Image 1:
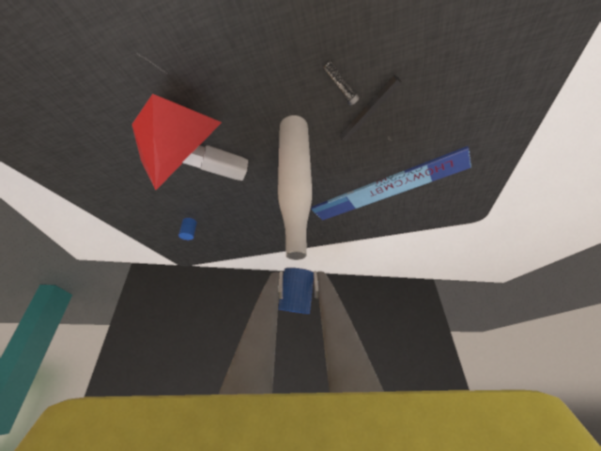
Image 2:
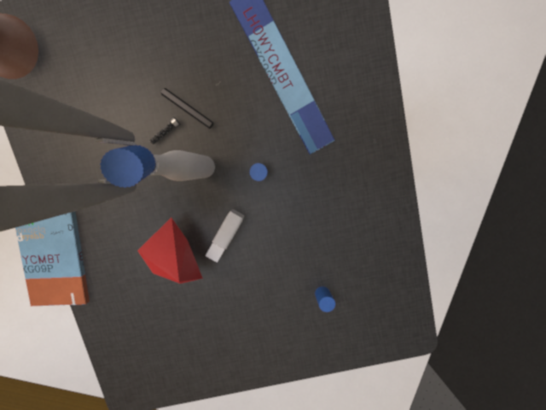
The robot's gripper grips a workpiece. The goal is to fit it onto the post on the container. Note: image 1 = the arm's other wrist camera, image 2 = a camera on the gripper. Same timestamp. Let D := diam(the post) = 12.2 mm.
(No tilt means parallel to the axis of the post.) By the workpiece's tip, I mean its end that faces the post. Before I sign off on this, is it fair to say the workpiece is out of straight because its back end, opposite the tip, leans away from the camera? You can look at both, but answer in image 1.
Yes

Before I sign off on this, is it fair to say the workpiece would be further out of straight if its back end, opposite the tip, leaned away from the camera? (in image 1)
Yes

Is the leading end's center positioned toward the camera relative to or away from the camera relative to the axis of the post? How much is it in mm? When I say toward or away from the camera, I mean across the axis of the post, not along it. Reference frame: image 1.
0 mm

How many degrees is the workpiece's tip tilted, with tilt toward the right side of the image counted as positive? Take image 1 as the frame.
9°
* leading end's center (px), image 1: (299, 270)
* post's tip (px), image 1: (296, 255)
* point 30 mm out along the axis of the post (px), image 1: (297, 309)
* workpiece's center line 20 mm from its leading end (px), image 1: (294, 308)
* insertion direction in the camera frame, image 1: [-0.02, -0.84, 0.55]
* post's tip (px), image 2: (147, 164)
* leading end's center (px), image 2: (138, 161)
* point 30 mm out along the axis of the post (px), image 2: (111, 163)
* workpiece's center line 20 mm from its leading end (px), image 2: (123, 167)
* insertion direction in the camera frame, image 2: [0.00, -0.14, 0.99]
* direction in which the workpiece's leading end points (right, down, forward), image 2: [-0.20, -0.30, 0.93]
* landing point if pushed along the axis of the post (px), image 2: (147, 162)
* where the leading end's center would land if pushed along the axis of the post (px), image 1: (298, 255)

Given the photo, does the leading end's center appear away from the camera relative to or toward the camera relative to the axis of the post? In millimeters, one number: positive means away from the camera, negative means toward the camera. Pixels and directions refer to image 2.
0
